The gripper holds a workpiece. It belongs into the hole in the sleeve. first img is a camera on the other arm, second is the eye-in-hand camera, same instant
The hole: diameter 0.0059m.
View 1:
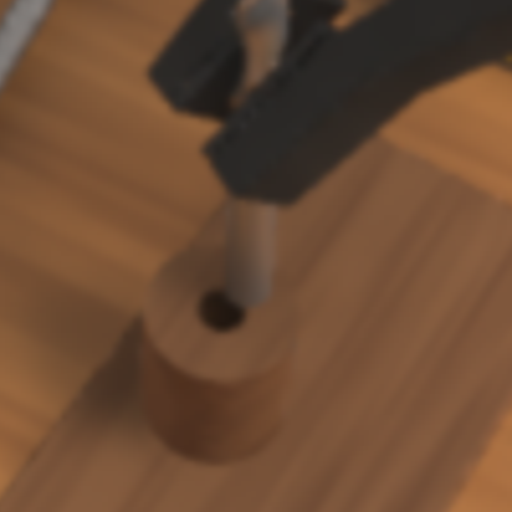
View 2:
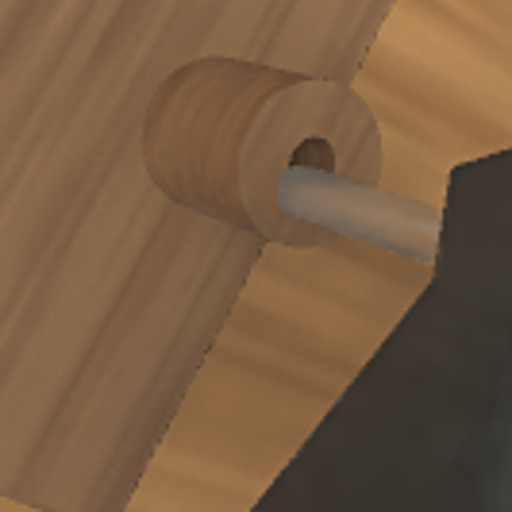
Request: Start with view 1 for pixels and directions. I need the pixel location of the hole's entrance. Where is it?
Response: (221, 310)
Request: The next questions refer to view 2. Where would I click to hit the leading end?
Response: (295, 189)
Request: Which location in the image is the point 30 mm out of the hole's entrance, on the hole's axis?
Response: (492, 219)
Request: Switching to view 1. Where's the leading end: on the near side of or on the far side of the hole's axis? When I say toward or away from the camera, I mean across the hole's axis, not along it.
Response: Far side
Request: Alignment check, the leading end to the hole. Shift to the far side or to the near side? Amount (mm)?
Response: Near side, 2.5 mm
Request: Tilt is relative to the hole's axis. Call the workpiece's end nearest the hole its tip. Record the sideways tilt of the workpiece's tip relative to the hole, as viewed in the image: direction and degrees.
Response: Right, 1.8°
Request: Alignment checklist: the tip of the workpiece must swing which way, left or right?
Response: left
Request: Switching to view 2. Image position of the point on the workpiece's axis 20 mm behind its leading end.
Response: (414, 229)
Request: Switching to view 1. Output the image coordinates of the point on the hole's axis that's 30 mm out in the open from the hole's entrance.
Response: (235, 166)
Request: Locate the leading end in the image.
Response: (247, 289)
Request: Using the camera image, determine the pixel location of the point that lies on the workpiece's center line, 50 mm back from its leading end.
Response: (260, 22)
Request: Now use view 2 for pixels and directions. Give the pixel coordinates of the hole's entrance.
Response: (312, 164)
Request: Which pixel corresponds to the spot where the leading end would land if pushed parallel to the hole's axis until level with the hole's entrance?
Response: (288, 186)
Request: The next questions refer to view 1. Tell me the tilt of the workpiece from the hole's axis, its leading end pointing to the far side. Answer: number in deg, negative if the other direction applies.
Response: -0.8
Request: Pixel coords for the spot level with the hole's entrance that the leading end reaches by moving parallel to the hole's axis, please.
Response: (246, 294)
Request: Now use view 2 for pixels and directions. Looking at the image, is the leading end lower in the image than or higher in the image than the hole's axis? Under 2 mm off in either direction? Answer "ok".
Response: Lower
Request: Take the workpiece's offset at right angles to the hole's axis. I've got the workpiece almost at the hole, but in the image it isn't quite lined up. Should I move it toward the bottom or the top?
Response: top
